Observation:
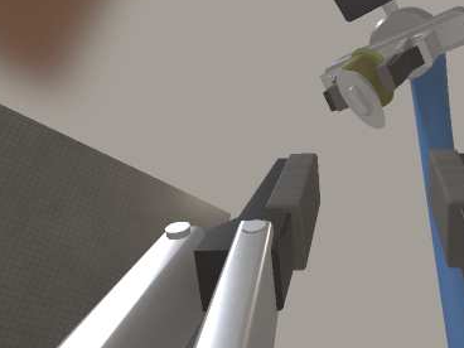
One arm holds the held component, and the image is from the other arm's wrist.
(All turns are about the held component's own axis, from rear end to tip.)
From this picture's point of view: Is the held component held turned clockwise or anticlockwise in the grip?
anticlockwise
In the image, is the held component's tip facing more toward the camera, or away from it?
toward
